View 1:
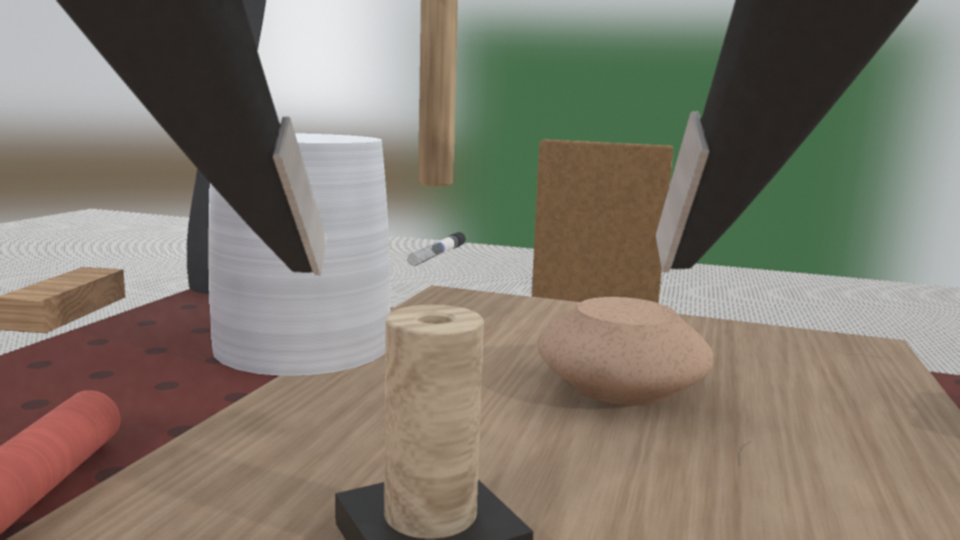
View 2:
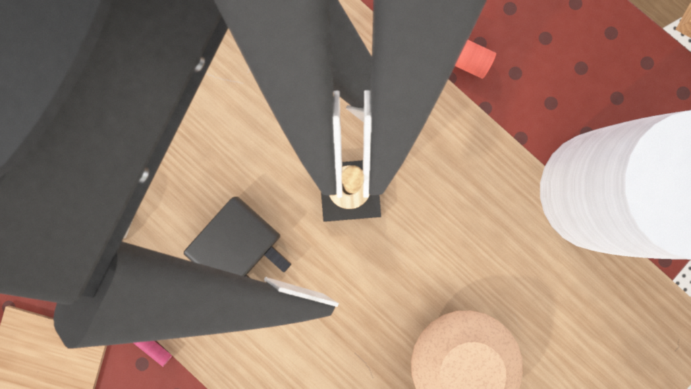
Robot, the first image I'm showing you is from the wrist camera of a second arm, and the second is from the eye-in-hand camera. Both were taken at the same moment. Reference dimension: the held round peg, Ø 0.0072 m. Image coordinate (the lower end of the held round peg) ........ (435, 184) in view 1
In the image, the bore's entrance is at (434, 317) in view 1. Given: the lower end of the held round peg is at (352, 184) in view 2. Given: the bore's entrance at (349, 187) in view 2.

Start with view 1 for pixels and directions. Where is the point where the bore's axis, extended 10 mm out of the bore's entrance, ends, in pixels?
(436, 271)

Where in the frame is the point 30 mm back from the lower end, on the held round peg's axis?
(438, 30)

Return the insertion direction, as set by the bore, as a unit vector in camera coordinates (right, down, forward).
[-0.04, 0.97, 0.22]

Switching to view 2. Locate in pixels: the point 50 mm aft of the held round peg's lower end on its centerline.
(352, 177)

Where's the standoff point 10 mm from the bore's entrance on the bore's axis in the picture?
(349, 186)

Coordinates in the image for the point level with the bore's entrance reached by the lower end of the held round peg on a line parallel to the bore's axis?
(352, 187)

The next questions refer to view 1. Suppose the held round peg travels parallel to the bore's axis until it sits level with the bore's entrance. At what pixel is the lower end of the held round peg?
(432, 315)

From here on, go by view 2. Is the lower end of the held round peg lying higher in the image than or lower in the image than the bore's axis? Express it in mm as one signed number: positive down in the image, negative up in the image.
0.2

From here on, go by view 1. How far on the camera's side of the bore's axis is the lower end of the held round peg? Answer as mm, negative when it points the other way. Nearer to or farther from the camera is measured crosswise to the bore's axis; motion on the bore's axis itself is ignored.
-1.7

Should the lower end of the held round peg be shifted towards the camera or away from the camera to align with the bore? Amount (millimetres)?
towards, 1.7 mm
